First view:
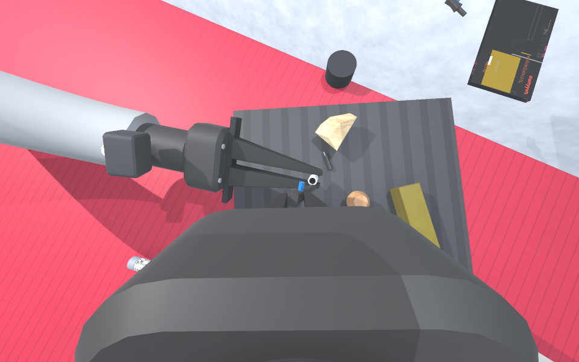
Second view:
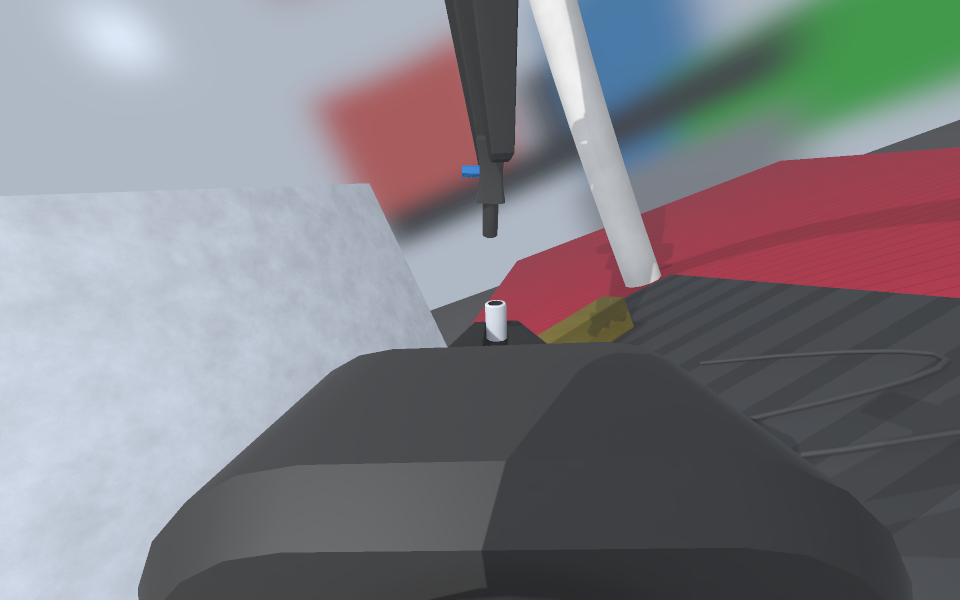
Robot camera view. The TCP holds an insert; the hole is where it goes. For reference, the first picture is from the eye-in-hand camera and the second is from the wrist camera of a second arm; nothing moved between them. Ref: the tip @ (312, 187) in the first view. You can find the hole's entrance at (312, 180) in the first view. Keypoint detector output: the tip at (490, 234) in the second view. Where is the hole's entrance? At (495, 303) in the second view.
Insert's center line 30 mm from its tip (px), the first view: (296, 197)
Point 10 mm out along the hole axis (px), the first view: (311, 183)
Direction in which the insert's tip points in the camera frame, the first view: [0.50, -0.20, 0.84]
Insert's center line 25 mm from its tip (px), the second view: (491, 171)
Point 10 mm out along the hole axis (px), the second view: (494, 280)
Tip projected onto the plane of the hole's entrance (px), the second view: (492, 300)
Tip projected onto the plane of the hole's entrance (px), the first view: (316, 180)
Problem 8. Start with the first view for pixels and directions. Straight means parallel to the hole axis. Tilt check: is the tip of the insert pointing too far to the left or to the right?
right
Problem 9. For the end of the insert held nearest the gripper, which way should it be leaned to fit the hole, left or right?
right
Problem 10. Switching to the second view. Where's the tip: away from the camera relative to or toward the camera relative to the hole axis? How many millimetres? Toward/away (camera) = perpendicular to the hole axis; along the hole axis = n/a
Away, 3.3 mm
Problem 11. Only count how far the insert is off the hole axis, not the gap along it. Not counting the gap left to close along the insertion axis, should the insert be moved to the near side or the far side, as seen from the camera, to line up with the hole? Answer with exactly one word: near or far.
near
